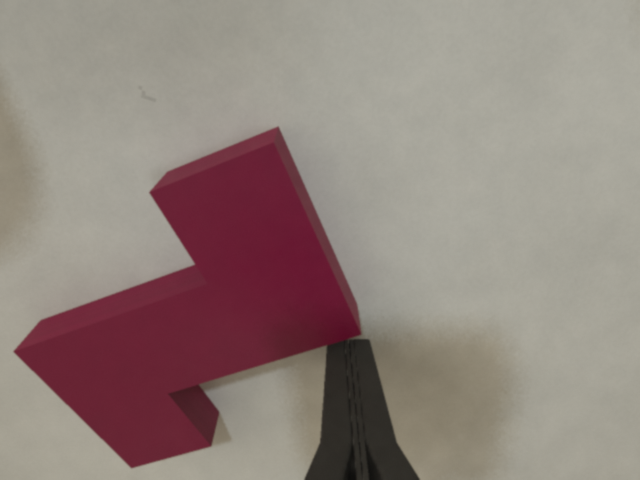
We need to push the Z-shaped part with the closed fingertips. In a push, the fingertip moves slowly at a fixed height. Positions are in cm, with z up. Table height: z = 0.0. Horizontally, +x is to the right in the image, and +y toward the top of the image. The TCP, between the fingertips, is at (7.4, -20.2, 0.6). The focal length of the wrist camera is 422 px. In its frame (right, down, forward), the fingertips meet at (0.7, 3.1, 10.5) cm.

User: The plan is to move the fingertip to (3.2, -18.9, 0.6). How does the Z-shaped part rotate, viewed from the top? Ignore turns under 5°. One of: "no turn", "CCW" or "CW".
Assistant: CCW
